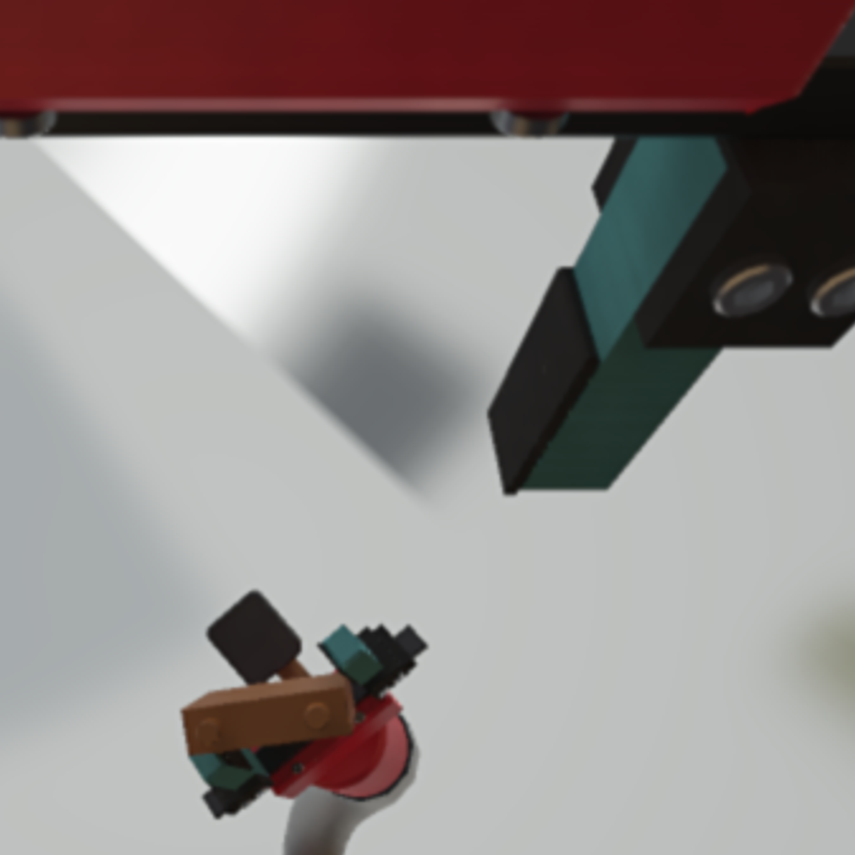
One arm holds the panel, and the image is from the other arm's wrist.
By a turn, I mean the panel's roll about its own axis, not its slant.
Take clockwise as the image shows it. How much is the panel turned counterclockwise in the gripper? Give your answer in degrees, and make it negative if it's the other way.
-31
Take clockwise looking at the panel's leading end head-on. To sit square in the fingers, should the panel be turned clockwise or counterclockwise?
Counterclockwise
